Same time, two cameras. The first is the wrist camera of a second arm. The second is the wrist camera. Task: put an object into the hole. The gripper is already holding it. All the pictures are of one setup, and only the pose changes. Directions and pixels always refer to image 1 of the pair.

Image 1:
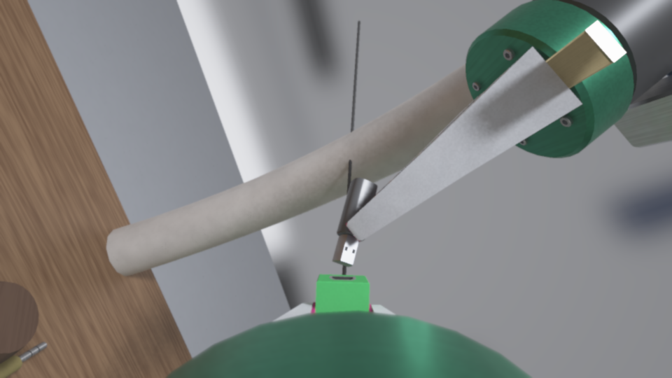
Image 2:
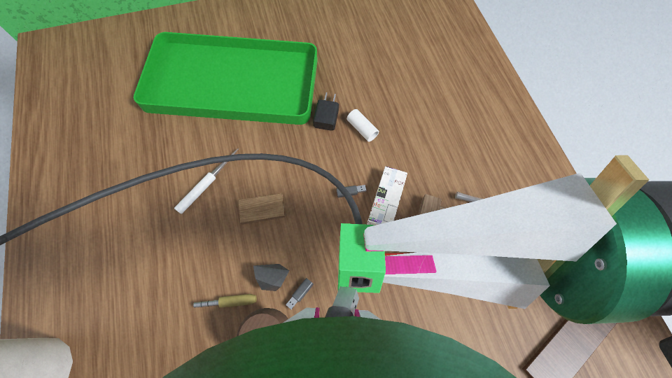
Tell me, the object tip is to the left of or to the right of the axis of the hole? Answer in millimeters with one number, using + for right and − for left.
0.1
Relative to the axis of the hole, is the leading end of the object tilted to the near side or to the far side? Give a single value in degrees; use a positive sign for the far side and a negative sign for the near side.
-17
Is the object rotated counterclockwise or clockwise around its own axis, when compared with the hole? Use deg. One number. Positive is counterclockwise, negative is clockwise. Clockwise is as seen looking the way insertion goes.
19
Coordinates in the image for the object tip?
(343, 263)
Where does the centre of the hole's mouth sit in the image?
(342, 278)
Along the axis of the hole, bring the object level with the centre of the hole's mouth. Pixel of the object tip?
(342, 276)

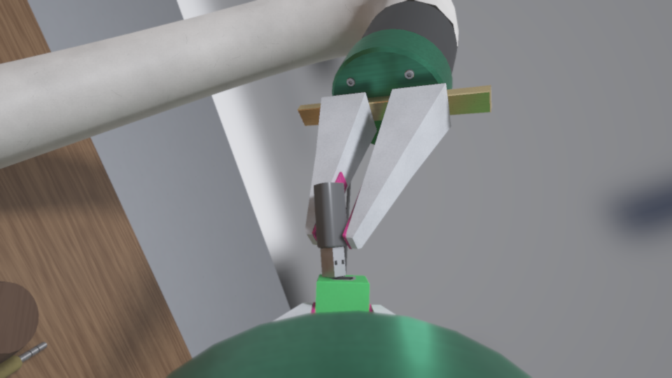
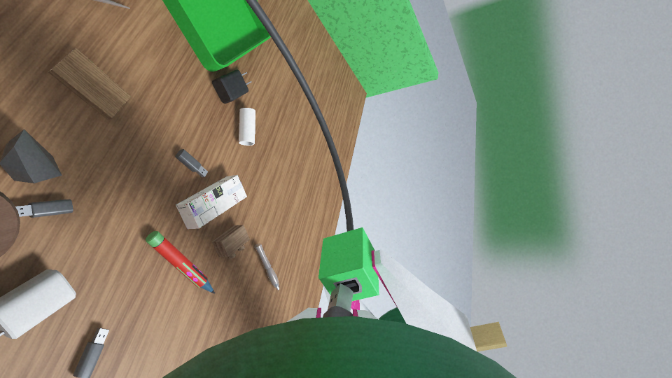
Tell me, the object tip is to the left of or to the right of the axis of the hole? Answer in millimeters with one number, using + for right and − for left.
-3.1
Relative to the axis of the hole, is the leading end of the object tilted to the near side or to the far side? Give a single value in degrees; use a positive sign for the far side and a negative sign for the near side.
-2
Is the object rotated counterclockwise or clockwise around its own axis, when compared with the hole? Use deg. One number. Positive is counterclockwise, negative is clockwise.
36
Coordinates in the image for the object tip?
(335, 276)
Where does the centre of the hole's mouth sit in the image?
(342, 278)
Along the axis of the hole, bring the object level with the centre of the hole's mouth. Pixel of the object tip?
(335, 278)

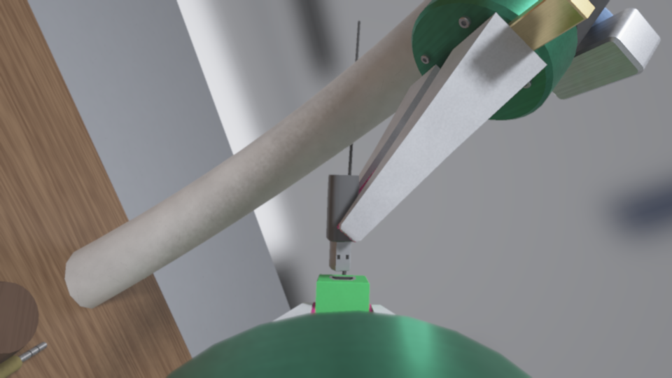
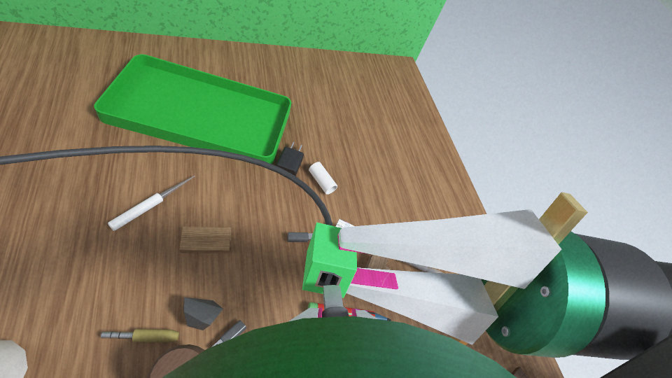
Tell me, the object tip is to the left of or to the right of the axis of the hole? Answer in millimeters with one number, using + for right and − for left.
-1.1
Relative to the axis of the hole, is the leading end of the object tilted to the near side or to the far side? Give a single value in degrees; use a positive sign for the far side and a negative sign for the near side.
8
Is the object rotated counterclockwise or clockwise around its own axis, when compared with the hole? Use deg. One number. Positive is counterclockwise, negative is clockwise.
13
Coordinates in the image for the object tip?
(340, 268)
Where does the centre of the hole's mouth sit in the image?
(342, 278)
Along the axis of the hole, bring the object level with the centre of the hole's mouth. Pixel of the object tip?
(340, 278)

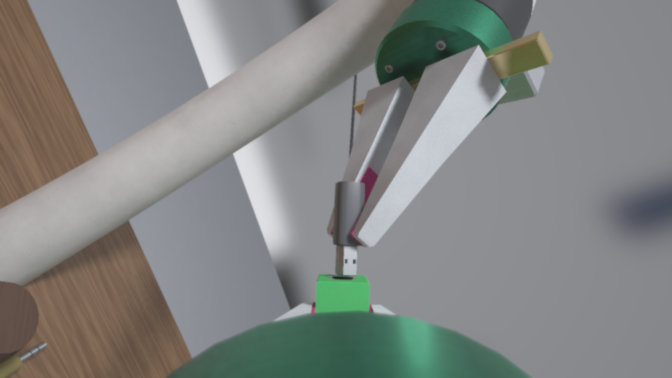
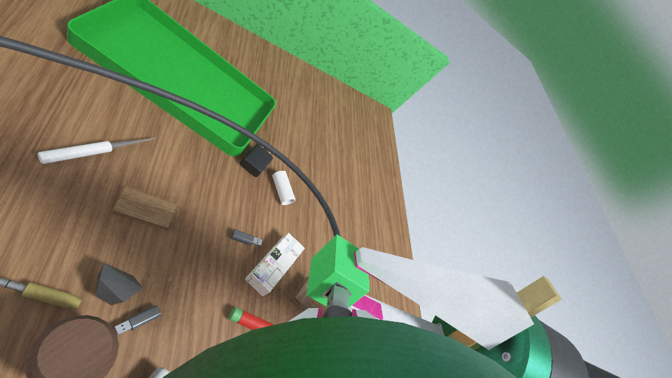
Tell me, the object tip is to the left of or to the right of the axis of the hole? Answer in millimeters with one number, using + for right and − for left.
1.7
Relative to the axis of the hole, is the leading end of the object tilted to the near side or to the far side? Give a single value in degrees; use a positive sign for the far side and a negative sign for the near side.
-2
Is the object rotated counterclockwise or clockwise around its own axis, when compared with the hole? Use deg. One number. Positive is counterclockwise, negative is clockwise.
17
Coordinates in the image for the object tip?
(346, 274)
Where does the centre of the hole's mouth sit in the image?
(342, 278)
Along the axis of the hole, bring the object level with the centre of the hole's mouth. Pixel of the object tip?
(346, 278)

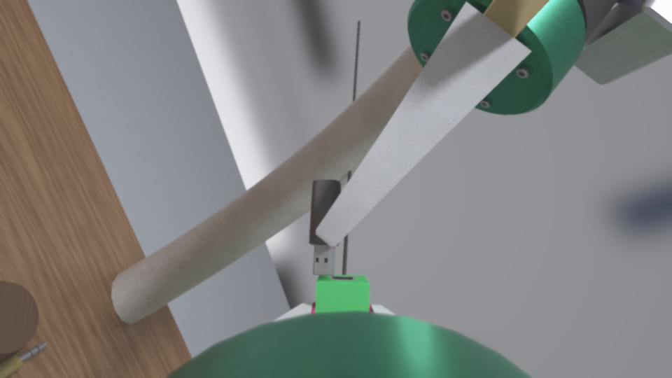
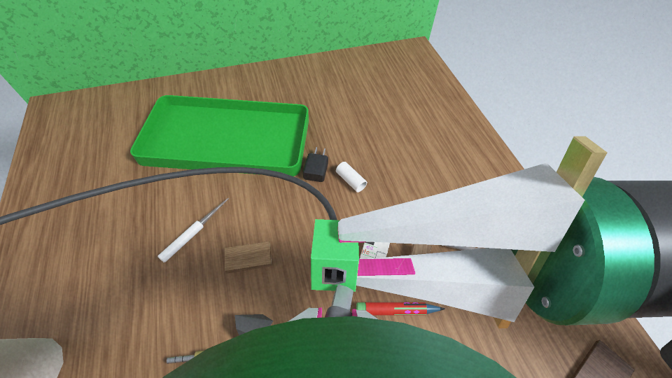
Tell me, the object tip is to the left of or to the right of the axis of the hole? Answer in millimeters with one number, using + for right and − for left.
-8.0
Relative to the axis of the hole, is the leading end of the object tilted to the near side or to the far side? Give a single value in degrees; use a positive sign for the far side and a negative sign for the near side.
-9
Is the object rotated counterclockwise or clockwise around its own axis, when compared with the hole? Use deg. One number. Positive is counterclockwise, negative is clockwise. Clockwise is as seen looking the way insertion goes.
-11
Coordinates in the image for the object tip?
(322, 275)
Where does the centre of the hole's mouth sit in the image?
(342, 278)
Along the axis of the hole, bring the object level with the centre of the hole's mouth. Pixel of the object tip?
(322, 279)

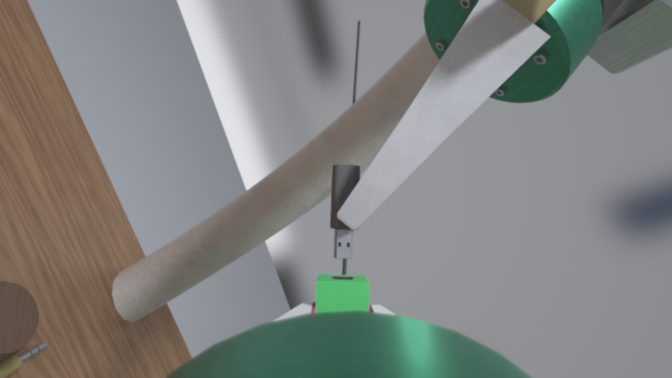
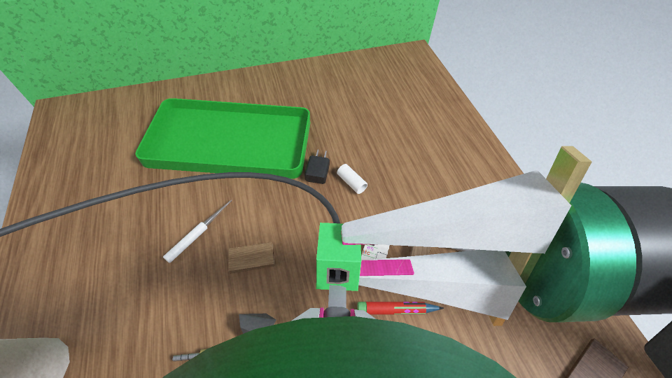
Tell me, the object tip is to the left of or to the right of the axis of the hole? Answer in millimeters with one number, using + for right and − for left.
0.0
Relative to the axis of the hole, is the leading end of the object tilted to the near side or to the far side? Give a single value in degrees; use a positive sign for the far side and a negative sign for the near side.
0
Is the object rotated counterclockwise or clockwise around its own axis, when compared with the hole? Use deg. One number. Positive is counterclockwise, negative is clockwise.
0
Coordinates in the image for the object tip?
(343, 258)
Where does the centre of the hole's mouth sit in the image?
(342, 278)
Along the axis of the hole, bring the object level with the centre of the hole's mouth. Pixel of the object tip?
(342, 278)
